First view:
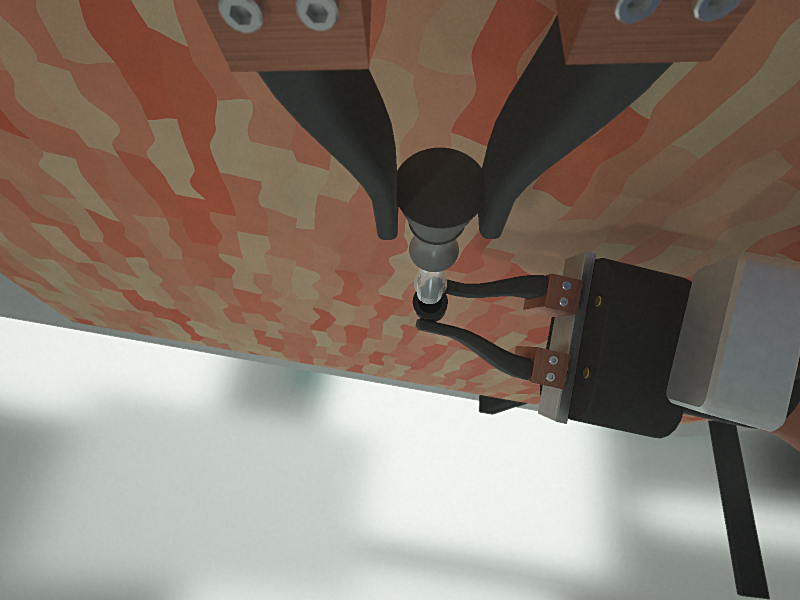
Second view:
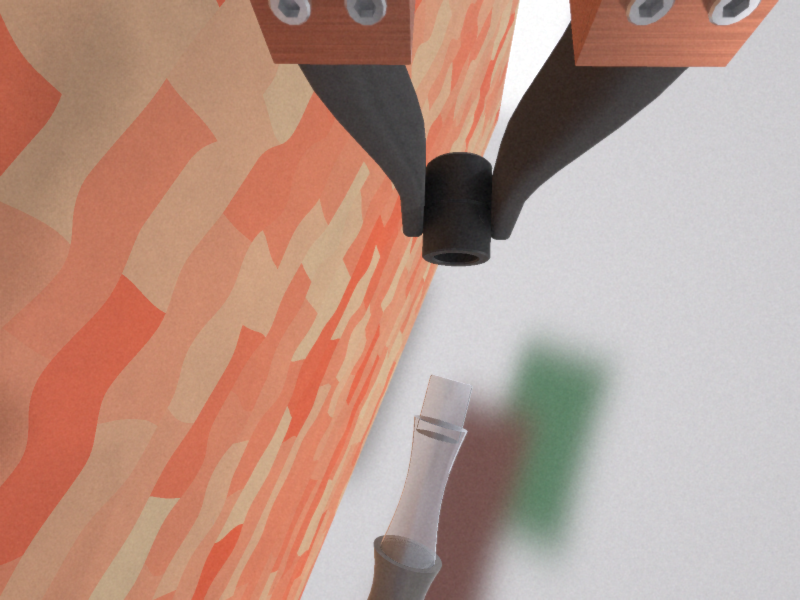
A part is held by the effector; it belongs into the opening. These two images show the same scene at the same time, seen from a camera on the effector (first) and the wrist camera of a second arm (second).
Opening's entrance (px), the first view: (430, 301)
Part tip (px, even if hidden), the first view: (429, 292)
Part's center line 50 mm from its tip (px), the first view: (435, 232)
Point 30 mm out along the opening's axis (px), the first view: (429, 292)
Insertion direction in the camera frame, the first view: [0.08, 0.13, 0.99]
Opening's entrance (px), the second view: (455, 259)
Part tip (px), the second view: (451, 379)
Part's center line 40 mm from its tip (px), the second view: (406, 557)
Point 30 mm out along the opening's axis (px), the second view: (451, 384)
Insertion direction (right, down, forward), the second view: [0.05, -0.99, 0.15]
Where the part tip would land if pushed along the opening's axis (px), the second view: (455, 258)
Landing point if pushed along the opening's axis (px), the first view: (430, 301)
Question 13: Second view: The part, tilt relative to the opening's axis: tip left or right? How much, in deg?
Right, 12°
